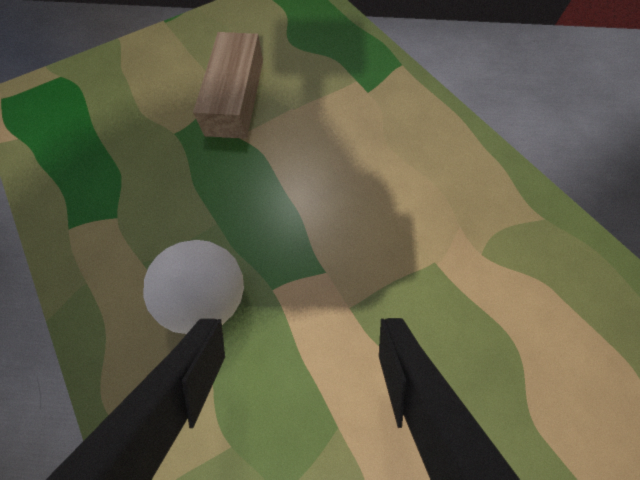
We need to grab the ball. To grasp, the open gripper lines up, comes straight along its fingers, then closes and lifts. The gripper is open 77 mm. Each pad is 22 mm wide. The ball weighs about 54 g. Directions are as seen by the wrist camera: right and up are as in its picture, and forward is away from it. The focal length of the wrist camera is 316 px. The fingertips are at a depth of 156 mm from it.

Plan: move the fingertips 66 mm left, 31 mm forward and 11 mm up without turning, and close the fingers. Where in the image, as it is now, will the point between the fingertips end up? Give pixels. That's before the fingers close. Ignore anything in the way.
(194, 302)

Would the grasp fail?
No

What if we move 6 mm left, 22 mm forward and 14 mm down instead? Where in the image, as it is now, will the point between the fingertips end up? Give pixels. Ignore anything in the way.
(292, 350)

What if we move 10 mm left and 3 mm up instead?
(280, 331)
